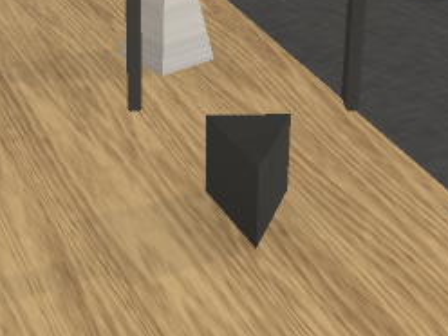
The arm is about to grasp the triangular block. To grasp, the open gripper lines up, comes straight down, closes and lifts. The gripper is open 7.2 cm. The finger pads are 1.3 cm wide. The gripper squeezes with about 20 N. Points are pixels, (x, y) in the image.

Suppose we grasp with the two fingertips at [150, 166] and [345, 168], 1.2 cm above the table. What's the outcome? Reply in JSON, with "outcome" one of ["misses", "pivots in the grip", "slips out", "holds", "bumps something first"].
{"outcome": "holds"}
